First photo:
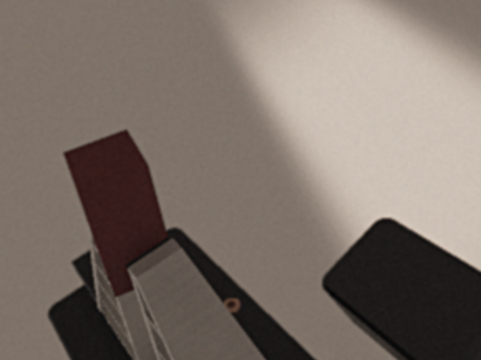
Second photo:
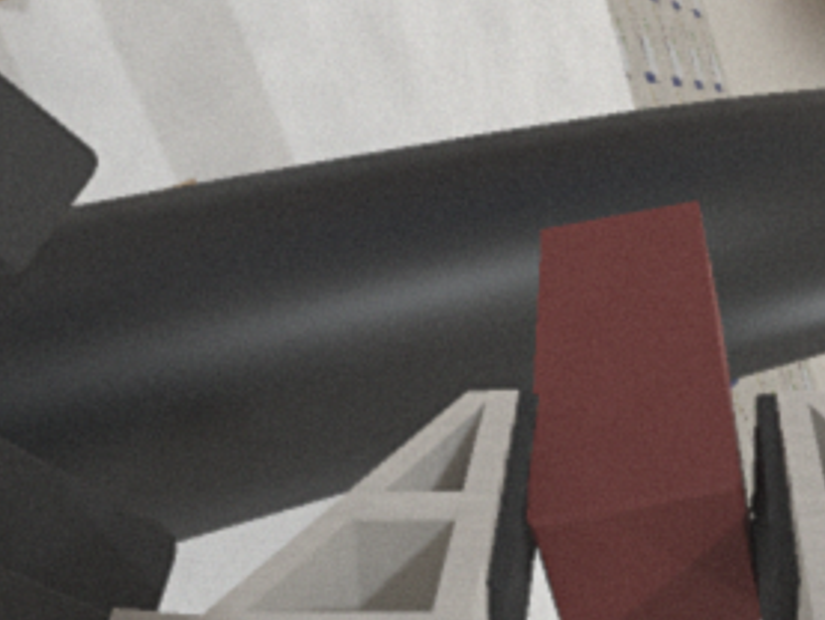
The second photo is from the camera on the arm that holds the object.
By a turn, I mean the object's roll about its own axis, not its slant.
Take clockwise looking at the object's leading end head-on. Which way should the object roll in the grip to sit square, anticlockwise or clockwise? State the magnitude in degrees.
Anticlockwise, 10°

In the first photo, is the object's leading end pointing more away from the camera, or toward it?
Toward

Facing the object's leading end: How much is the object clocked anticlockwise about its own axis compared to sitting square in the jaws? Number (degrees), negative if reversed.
-10
